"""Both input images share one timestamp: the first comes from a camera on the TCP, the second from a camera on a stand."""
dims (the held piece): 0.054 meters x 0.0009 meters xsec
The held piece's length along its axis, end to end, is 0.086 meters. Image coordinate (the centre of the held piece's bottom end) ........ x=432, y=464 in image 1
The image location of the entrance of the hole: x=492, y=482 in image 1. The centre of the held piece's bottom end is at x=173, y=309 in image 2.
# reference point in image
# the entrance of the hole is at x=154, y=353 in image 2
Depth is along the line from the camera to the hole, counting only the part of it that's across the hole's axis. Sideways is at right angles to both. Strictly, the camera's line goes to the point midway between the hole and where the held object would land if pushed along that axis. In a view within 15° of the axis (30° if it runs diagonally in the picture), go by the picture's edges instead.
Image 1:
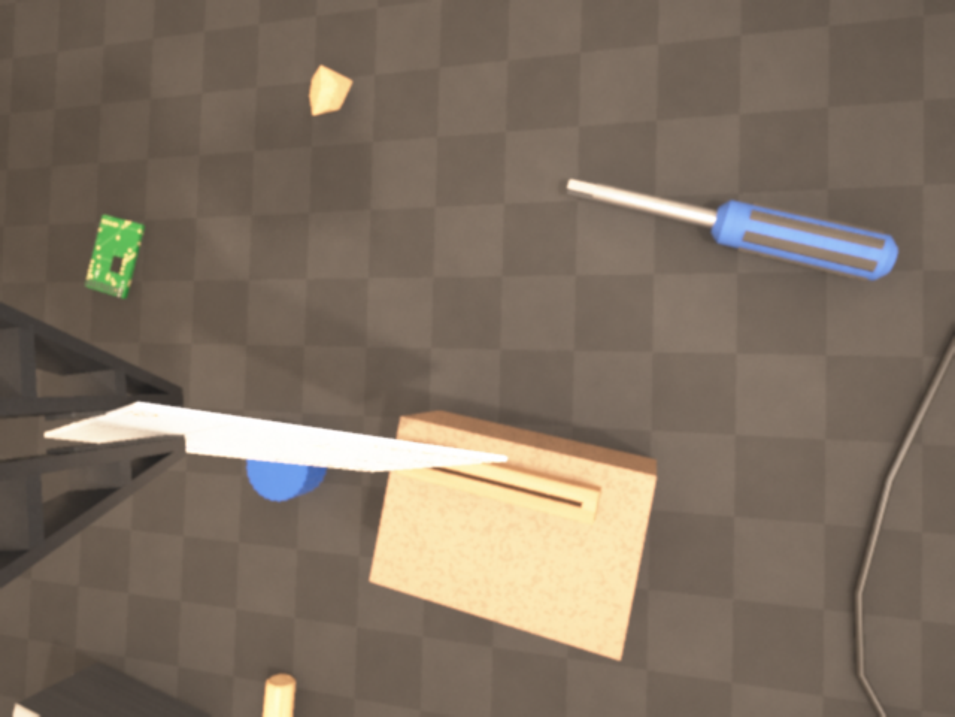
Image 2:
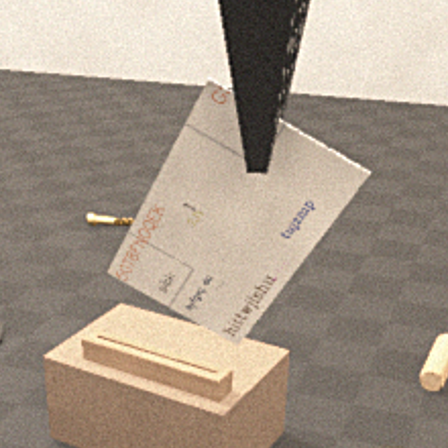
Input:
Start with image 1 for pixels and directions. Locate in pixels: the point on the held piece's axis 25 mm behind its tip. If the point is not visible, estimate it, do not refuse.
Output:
x=357, y=455
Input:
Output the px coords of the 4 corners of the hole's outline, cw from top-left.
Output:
x=412, y=459, x=580, y=501, x=579, y=507, x=411, y=464
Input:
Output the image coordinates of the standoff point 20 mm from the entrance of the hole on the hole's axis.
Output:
x=474, y=494
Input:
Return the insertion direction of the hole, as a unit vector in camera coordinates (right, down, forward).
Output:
[0.28, 0.04, 0.96]
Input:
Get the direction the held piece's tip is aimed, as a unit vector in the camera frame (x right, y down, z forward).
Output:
[0.70, 0.21, 0.68]
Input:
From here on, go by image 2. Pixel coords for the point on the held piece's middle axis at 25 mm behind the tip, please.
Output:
x=201, y=263
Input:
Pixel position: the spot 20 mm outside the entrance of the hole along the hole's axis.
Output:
x=154, y=306
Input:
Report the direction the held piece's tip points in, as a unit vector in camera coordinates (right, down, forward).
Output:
[-0.37, 0.55, 0.75]
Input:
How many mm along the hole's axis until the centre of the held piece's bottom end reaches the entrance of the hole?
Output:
25 mm
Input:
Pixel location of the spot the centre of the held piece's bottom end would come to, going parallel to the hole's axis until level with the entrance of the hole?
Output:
x=173, y=368
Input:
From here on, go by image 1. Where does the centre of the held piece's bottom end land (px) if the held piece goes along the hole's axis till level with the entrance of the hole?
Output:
x=459, y=454
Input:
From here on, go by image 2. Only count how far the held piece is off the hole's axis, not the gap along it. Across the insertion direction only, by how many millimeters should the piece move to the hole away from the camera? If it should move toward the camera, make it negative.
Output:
+11 mm
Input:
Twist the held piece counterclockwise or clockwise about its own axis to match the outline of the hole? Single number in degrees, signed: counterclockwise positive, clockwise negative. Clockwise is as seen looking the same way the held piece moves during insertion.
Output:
-17
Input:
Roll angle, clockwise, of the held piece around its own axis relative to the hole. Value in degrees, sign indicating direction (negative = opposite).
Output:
-17
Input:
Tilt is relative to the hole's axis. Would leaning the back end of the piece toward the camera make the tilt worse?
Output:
Yes
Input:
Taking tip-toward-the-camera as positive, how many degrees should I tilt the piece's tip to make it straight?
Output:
22 degrees
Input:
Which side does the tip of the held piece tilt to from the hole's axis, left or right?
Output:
Left
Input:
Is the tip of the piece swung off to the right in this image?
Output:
No.
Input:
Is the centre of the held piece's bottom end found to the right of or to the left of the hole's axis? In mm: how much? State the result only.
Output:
7 mm right
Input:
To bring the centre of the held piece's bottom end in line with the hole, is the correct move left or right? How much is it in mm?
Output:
7 mm left
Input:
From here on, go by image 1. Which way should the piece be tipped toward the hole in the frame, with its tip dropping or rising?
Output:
rising
